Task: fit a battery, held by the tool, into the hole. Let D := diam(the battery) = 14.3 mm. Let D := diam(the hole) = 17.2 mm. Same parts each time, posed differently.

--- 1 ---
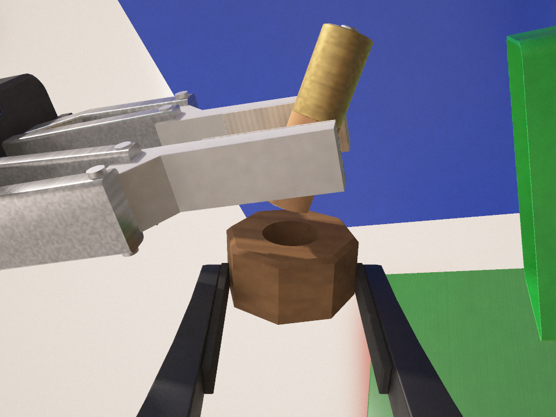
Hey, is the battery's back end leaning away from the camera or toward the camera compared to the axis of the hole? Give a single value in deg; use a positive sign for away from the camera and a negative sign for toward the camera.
9.1
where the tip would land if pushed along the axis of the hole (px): (284, 232)
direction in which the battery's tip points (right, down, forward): [-0.34, 0.91, 0.23]
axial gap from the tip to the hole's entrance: 0.0092 m

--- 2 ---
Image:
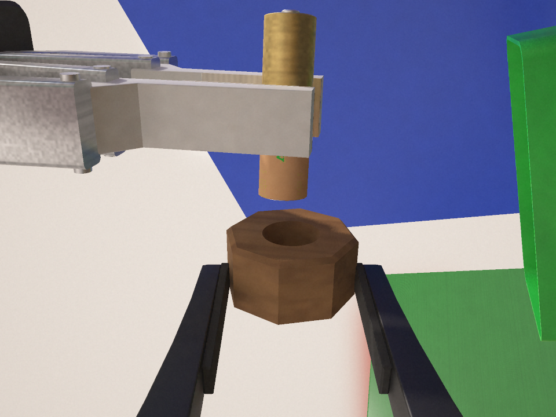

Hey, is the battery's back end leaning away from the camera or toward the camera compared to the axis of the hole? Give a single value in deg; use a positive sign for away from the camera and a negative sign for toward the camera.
9.1
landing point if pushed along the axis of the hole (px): (282, 227)
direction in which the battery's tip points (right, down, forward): [-0.04, 0.97, 0.24]
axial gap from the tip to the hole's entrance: 0.0104 m

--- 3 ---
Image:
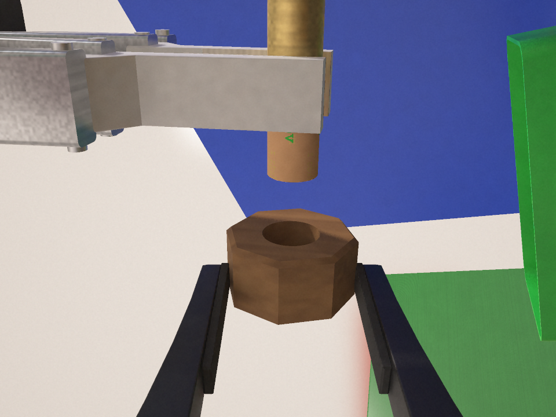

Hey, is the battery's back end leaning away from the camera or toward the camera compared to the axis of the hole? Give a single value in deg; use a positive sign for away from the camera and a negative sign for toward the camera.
0.0
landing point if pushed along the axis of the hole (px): (291, 232)
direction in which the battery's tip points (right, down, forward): [-0.01, 0.92, 0.39]
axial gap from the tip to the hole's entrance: 0.0182 m

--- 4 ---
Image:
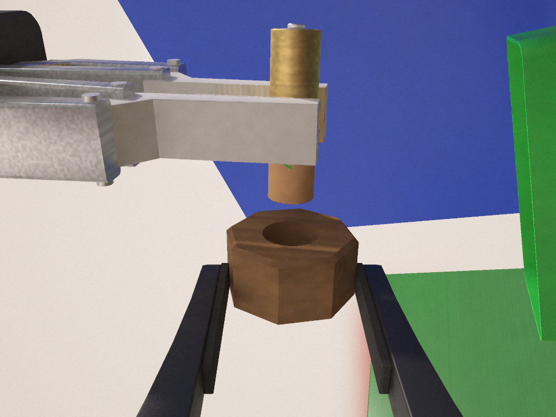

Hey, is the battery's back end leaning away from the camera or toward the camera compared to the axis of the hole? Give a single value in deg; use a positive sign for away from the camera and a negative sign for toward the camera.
2.9
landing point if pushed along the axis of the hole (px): (290, 216)
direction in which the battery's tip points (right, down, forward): [-0.02, 0.94, 0.34]
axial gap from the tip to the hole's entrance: 0.0064 m

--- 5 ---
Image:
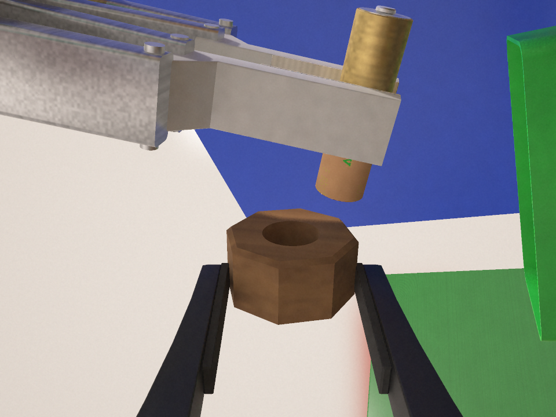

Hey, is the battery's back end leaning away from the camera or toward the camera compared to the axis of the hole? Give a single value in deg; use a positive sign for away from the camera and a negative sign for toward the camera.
-4.5
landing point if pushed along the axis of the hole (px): (336, 227)
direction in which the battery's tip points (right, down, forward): [-0.17, 0.87, 0.46]
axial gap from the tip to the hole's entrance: 0.0118 m

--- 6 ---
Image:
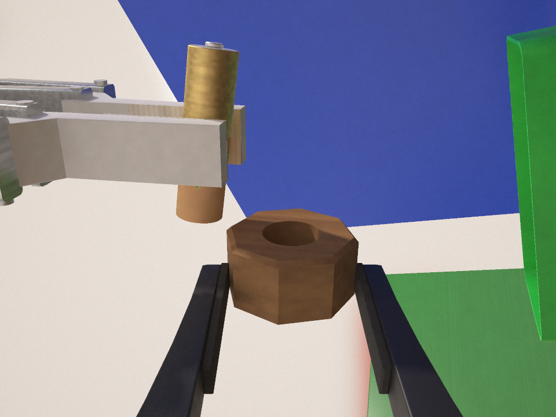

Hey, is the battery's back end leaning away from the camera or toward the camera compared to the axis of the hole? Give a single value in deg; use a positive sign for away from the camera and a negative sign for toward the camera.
2.9
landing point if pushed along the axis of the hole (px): (199, 221)
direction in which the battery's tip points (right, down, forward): [-0.13, 0.94, 0.33]
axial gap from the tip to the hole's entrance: 0.0019 m

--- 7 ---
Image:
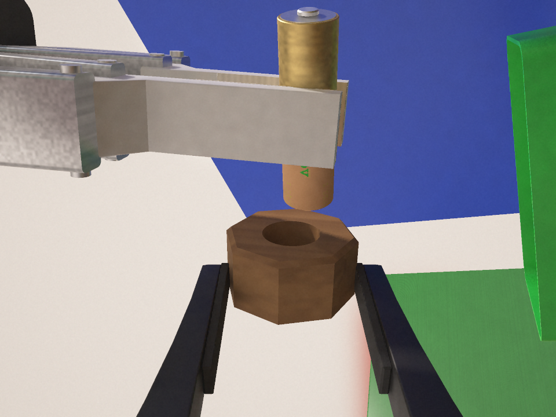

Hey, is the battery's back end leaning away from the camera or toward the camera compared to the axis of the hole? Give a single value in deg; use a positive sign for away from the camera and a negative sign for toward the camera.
-11.7
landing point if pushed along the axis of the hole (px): (306, 233)
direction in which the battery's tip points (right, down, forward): [0.04, 0.83, 0.56]
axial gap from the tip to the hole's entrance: 0.0116 m

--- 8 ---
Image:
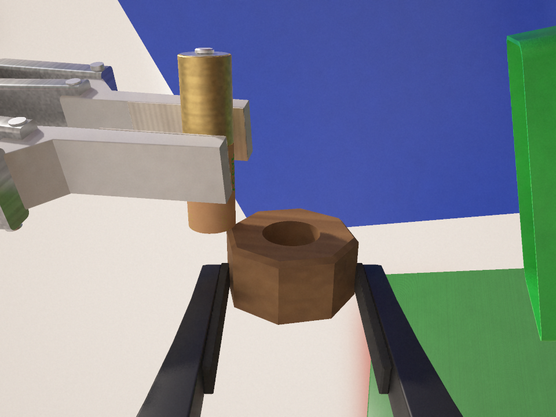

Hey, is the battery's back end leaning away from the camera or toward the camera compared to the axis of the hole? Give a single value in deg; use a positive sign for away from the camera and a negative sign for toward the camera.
0.0
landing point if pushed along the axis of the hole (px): (212, 225)
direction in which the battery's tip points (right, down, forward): [-0.01, 0.92, 0.39]
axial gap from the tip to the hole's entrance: 0.0003 m
